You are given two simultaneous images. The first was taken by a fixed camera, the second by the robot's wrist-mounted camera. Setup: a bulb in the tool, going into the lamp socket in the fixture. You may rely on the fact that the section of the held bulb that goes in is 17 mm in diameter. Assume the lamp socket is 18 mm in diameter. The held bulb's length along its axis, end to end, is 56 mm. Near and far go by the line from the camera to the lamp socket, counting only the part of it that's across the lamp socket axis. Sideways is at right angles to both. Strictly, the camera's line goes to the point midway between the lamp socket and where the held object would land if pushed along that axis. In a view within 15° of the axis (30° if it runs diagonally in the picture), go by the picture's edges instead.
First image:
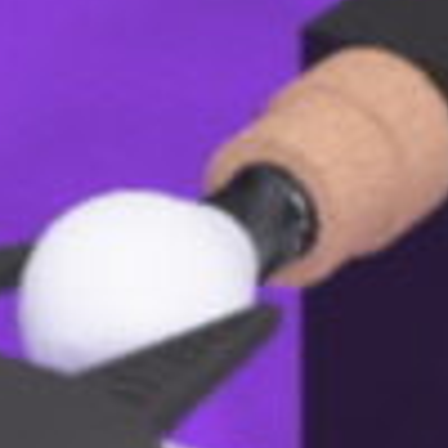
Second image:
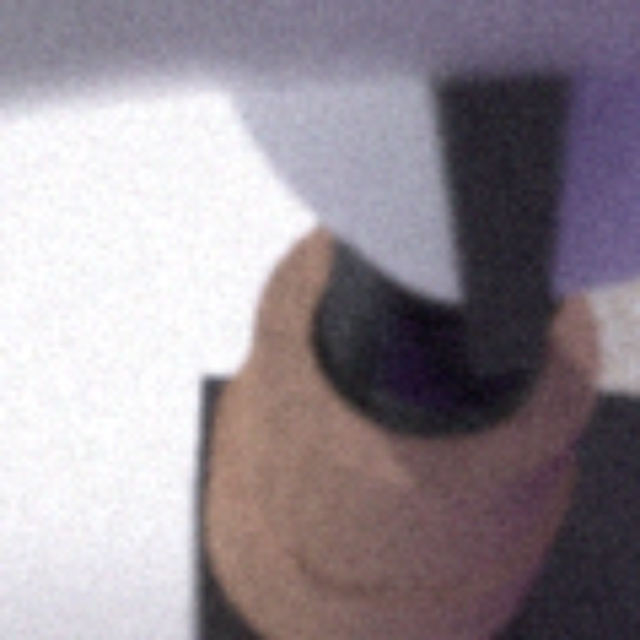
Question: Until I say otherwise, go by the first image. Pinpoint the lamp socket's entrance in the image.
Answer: (272, 211)
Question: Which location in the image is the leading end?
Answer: (270, 215)
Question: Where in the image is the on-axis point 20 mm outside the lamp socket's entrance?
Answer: (203, 261)
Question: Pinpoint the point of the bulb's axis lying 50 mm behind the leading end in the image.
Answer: (91, 339)
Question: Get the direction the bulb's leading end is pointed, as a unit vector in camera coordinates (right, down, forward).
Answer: [0.54, -0.43, 0.72]
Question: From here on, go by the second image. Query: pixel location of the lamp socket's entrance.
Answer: (429, 338)
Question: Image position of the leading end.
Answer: (432, 327)
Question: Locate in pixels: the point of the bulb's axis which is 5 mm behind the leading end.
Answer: (442, 293)
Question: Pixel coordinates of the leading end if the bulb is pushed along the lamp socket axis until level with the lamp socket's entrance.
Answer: (430, 335)
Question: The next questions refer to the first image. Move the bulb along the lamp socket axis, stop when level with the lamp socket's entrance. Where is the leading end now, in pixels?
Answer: (274, 212)
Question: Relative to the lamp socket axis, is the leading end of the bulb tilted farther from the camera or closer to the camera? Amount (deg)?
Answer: farther, 1°
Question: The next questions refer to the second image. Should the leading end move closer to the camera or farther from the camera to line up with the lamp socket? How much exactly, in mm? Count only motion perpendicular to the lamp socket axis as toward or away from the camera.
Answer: closer, 0.3 mm
